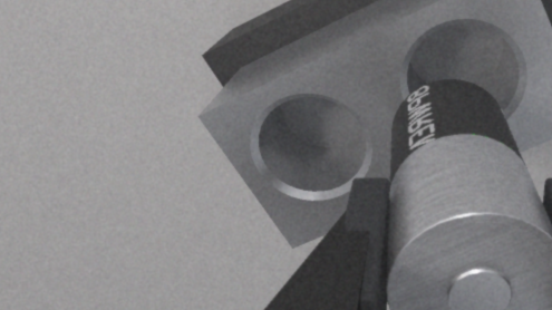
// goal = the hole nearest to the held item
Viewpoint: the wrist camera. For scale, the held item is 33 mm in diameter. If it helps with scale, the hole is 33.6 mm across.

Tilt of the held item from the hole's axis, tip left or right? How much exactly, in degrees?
1.3° left
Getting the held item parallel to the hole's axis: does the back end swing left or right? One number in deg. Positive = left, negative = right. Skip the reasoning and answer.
+1.3
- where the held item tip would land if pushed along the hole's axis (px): (447, 119)
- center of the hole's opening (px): (463, 80)
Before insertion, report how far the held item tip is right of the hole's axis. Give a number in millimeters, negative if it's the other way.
-7
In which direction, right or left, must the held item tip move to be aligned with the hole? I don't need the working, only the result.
right
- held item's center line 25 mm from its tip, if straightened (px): (455, 179)
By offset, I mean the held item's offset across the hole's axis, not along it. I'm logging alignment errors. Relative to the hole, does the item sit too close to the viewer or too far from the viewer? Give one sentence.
It sits too far from the viewer.
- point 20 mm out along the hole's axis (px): (470, 109)
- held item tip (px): (448, 131)
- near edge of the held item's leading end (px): (438, 79)
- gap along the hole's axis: 8 mm
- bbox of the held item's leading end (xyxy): [391, 78, 505, 180]
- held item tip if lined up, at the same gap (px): (466, 91)
